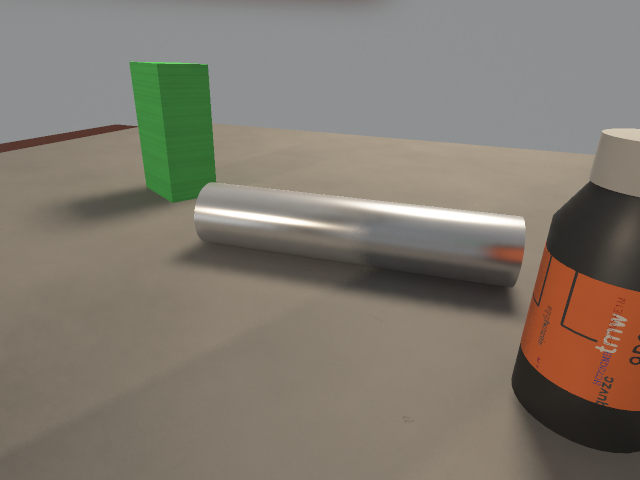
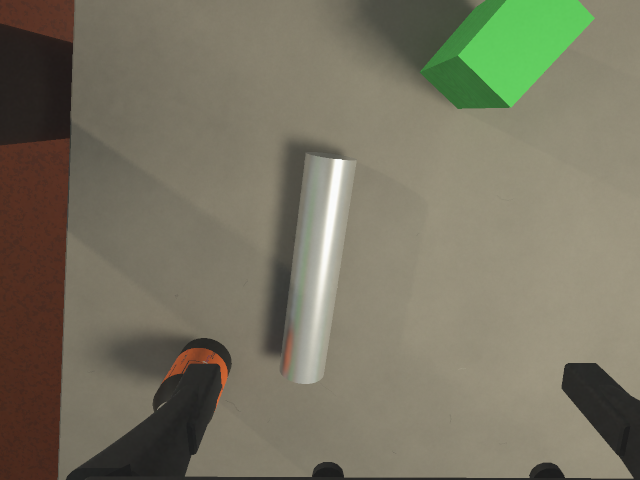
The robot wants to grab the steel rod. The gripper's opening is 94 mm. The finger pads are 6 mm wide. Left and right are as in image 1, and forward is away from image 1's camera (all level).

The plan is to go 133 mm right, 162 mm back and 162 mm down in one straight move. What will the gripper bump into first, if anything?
Nothing
